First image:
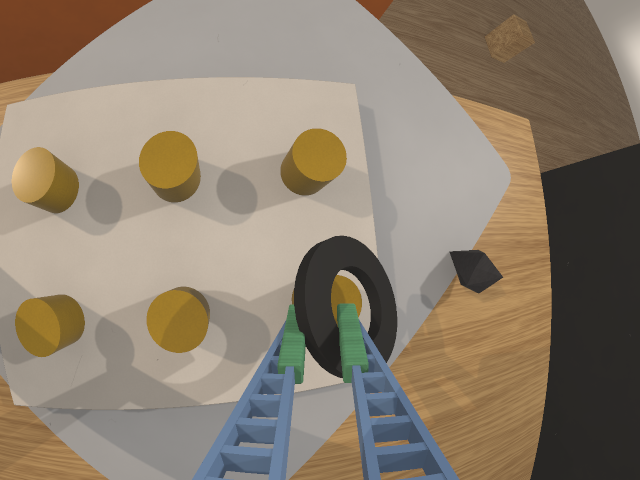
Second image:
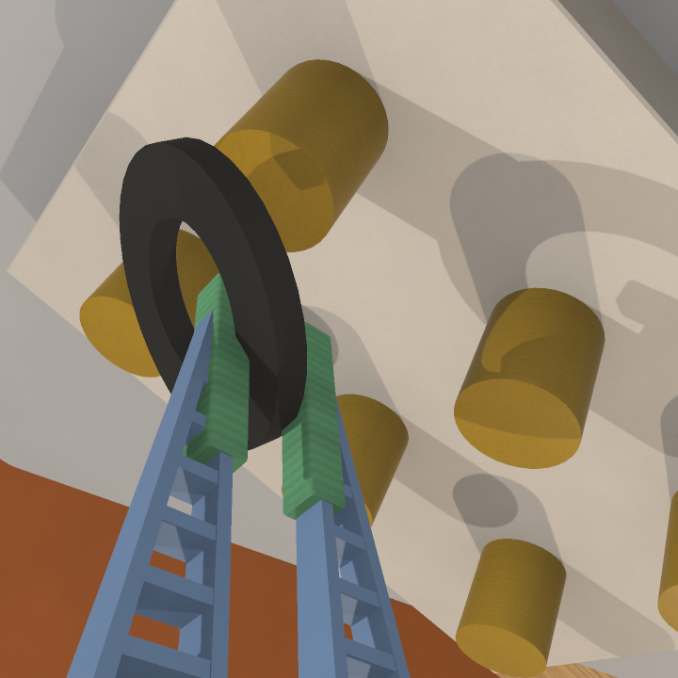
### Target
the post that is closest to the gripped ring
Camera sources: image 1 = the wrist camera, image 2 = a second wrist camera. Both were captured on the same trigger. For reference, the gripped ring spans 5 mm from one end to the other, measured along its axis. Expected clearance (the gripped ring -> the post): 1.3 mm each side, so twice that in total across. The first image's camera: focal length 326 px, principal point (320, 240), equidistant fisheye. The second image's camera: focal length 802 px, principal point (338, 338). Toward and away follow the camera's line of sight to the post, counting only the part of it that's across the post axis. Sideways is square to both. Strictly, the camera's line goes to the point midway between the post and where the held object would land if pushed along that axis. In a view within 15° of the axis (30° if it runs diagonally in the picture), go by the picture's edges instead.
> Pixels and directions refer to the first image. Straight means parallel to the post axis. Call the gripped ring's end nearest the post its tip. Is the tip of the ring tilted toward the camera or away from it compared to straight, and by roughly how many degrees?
Toward the camera, 25°
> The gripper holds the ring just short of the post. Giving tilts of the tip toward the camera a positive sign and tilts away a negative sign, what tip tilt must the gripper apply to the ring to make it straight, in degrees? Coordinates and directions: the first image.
-25°
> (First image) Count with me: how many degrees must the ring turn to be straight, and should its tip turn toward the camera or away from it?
25 degrees, away from the camera.
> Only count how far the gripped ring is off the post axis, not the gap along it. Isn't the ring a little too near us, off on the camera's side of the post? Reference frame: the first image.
Yes
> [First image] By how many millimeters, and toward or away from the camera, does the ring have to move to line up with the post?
4.4 mm away from the camera.
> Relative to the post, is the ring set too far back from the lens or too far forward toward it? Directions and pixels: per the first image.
Too far forward toward the lens, 4.4 mm.
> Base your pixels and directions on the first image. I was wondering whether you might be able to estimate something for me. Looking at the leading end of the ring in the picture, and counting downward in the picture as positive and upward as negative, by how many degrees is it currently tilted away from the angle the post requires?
+21°
